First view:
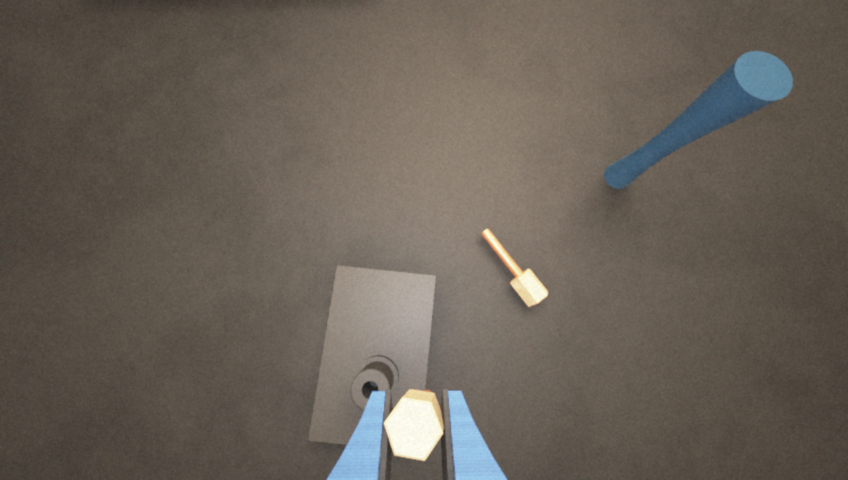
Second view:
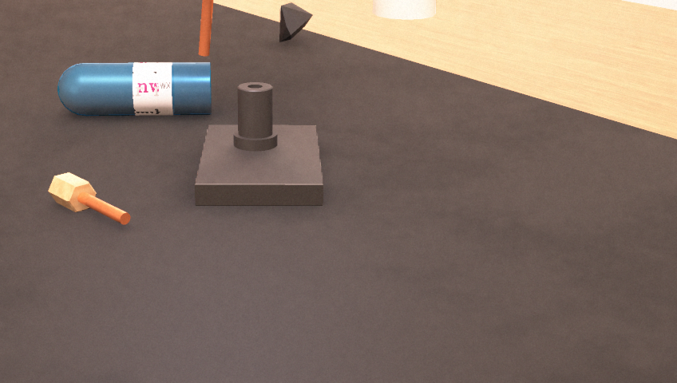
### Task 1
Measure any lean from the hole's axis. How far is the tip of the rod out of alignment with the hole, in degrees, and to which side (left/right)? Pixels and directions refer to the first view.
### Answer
5 degrees, right
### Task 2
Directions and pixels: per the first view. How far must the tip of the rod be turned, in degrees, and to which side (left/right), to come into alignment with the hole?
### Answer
5 degrees, left
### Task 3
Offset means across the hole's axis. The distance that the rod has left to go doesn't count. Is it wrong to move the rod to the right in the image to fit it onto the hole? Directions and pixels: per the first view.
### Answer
Yes
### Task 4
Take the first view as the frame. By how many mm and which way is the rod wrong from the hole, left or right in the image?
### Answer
21 mm right
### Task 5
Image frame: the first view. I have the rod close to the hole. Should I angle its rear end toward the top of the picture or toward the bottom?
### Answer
Bottom
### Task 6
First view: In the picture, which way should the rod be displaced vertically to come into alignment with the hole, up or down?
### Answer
Down
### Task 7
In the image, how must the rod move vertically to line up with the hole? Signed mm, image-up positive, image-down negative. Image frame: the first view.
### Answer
-1 mm
